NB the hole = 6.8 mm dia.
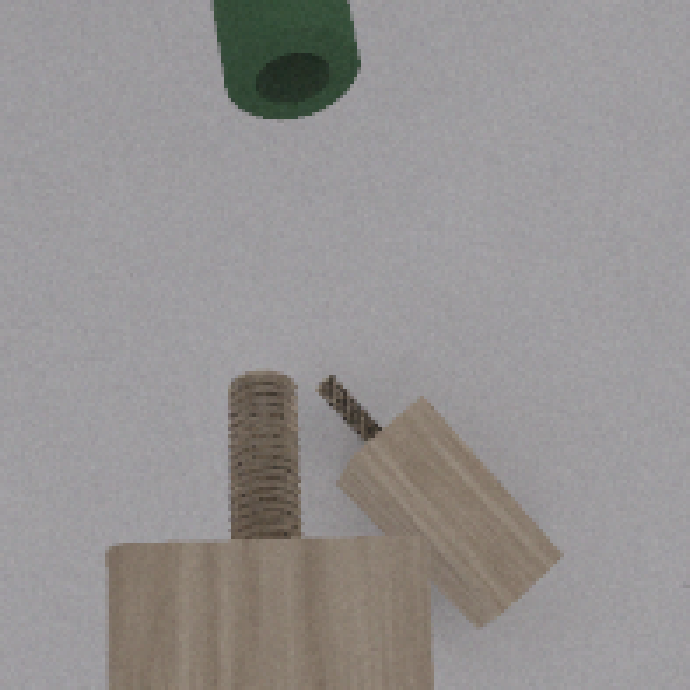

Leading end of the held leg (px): (262, 387)
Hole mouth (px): (293, 78)
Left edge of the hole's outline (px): (255, 86)
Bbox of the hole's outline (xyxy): [255, 52, 331, 104]
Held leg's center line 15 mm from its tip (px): (266, 550)
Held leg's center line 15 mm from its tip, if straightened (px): (288, 554)
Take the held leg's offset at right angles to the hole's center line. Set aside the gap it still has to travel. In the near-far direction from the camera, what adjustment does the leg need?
Move it nearer the camera.
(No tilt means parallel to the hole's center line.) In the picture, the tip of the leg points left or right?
right
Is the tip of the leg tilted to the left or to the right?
The tip is tilted to the right.
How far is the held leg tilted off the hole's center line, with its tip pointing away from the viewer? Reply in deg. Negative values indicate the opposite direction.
6
